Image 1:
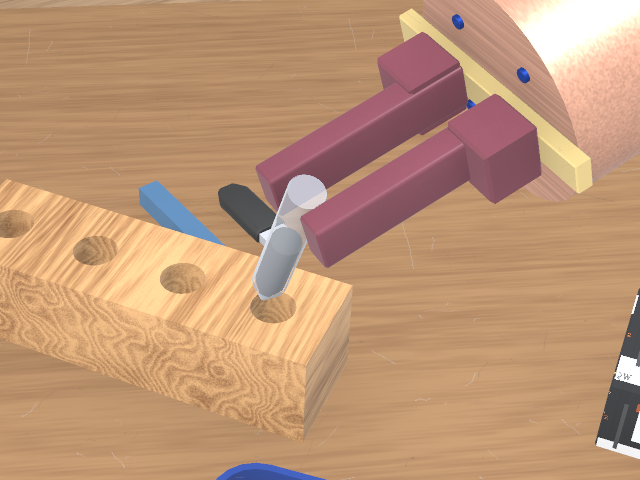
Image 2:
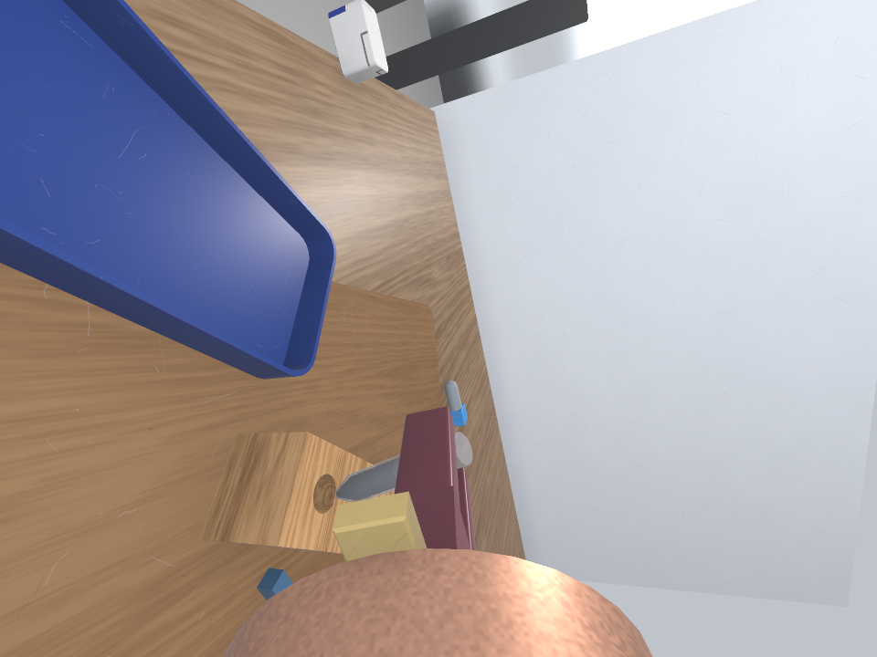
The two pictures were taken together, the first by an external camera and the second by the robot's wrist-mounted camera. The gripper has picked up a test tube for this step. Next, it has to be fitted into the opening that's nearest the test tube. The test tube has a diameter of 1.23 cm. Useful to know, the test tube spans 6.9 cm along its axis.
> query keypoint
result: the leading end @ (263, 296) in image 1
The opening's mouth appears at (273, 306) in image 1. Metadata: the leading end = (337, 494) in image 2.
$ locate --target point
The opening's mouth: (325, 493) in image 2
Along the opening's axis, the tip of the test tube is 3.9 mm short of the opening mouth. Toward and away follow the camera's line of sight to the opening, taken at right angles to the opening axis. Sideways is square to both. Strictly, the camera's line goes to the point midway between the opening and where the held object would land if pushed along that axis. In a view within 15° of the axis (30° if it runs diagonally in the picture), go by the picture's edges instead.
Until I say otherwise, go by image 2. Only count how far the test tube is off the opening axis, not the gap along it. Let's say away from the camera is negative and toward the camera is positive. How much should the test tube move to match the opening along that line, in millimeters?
+3.5 mm
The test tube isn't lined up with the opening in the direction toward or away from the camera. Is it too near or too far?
Too far
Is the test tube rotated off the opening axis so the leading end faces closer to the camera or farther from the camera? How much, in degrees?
Farther, 16°
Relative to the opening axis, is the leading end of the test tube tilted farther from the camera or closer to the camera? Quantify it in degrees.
Farther, 16°
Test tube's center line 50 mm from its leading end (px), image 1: (294, 223)
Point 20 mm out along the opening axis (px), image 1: (273, 264)
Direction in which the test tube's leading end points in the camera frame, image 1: [-0.23, 0.50, 0.84]
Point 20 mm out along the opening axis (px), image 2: (364, 494)
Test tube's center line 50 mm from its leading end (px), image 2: (424, 462)
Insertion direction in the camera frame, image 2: [-0.94, 0.12, 0.33]
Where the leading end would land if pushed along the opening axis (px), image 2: (329, 494)
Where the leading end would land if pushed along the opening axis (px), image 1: (263, 304)
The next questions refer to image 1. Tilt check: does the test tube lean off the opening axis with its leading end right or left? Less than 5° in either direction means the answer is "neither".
Left
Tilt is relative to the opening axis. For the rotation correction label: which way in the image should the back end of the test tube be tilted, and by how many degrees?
Left, 11°
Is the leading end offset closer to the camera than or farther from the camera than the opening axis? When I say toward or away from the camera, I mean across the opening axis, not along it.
Farther
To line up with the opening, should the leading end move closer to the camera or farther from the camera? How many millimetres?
Closer, 1.2 mm
